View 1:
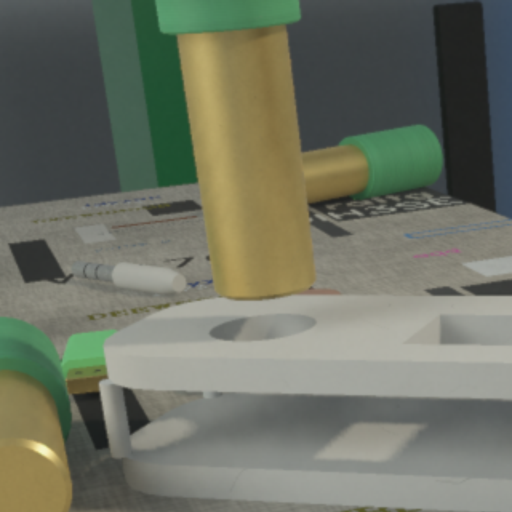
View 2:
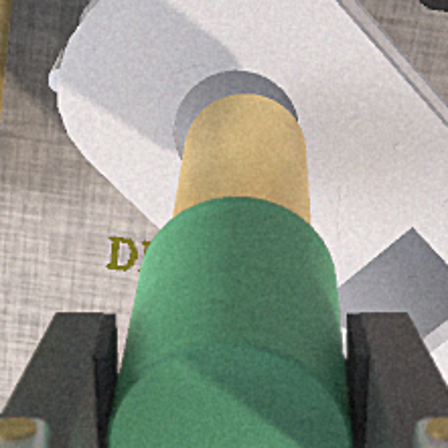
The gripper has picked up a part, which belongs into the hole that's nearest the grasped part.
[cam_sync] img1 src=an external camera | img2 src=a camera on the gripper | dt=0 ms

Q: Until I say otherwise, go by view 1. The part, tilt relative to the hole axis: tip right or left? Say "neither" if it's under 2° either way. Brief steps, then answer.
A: Tip at (266, 289)
50 mm back along its center line: (236, 69)
If it were straight, that would be at (239, 68)
The difference has a component of 2.2 px left
At about 4.55 px/mm, that's 2.2 / 4.55 = 0.5 mm
Its back end leans asin(0.5 / 50) = 1° that way, so its tip points right
Answer: neither

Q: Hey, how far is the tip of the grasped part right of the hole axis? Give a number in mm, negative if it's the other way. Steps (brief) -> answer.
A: Tip at (266, 289), hole at (262, 327)
Gap along the axis ≈ 9.0 mm
Pushed straight in, it lands at (271, 326)
Its miss has a component of 8.1 px right
Scale that way ≈ 4.27 px/mm
Offset = 8.1 / 4.27 = 1.9 mm
Answer: 1.9

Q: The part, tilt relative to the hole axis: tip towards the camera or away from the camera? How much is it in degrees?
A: away, 1°
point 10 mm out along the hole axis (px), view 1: (257, 285)
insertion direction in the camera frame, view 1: [0.07, 0.94, 0.35]
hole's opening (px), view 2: (236, 132)
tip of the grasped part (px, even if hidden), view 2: (245, 151)
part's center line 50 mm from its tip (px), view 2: (239, 262)
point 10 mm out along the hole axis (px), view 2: (236, 149)
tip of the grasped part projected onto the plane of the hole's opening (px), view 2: (245, 136)

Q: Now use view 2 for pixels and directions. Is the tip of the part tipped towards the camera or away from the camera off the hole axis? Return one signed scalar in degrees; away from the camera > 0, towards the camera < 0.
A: -1

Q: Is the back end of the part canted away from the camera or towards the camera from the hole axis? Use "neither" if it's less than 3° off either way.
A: neither
